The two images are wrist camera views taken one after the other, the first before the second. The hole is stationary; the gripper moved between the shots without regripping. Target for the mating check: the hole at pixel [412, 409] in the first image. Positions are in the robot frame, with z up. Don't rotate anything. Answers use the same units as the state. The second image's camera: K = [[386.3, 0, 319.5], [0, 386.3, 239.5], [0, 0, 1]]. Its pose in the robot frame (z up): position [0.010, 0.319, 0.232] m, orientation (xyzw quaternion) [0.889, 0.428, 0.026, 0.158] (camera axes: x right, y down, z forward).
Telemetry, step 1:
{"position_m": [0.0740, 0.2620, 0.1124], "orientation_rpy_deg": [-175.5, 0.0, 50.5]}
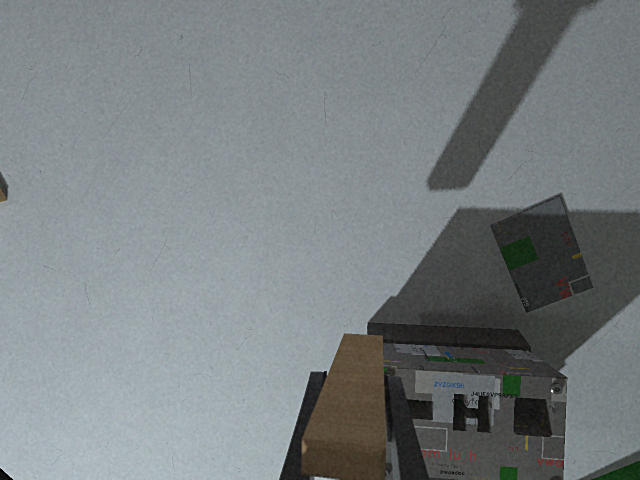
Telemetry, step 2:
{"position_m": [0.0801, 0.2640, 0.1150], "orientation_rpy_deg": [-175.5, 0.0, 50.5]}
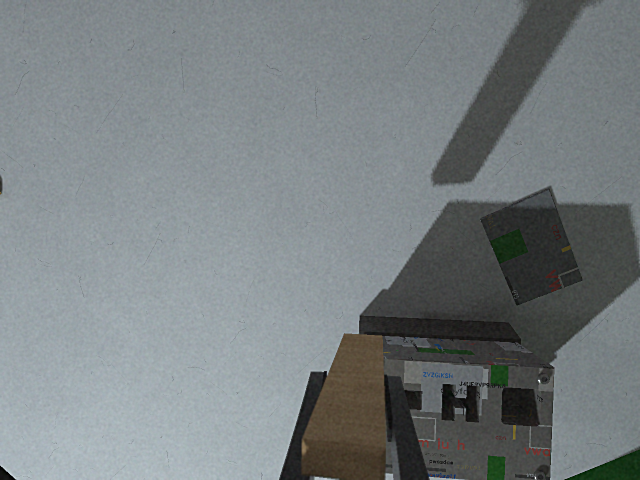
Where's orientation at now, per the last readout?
[-175.5, 0.0, 50.5]

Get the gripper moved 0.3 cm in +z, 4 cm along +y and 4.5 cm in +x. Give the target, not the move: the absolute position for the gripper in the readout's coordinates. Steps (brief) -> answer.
Now at [0.0801, 0.2640, 0.1150]
Move by [0.0450, 0.0400, 0.0030]
x: 0.0801 + 0.0450 = 0.1251
y: 0.2640 + 0.0400 = 0.3040
z: 0.1150 + 0.0030 = 0.1180
Answer: [0.1251, 0.3040, 0.1180]
